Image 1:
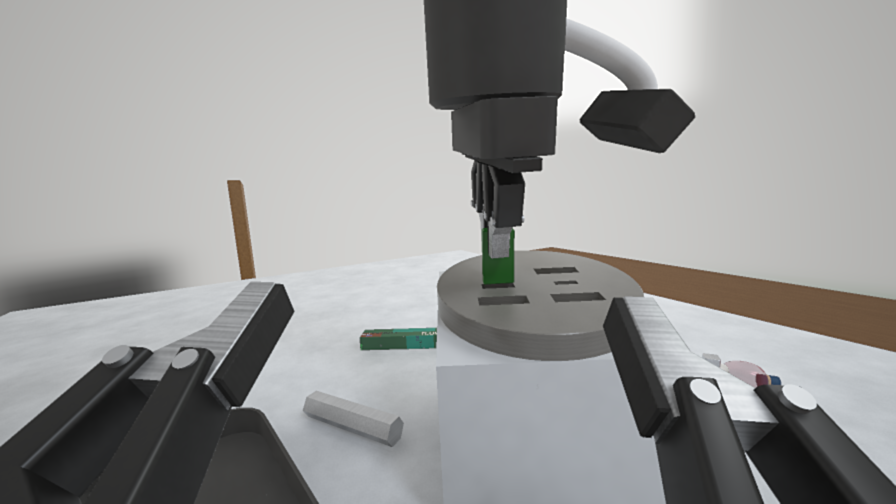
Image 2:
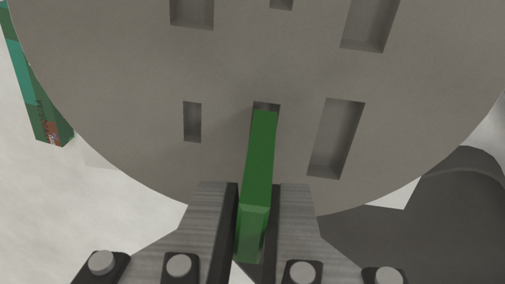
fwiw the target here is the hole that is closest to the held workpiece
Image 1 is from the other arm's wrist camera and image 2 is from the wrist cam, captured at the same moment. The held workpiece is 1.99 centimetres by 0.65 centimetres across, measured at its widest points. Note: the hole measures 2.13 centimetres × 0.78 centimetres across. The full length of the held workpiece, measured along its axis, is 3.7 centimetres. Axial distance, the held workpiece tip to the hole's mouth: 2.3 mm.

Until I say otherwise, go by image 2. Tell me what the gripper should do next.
It's lined up and straight, so slide it straight in.

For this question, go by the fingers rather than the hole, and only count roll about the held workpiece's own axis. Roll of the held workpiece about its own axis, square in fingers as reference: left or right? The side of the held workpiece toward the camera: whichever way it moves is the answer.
right
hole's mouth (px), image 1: (498, 285)
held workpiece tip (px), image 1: (498, 282)
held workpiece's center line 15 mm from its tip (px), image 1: (498, 260)
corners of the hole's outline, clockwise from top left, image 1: (481, 283), (513, 282), (515, 287), (482, 288)
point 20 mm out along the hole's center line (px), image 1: (498, 256)
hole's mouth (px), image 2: (262, 132)
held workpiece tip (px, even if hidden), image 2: (262, 136)
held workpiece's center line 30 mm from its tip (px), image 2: (252, 215)
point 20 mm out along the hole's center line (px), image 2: (257, 178)
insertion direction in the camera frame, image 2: [0.09, -0.61, 0.79]
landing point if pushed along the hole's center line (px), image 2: (262, 132)
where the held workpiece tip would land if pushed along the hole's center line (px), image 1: (498, 285)

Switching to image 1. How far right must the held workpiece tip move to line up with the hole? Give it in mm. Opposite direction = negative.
-0.1
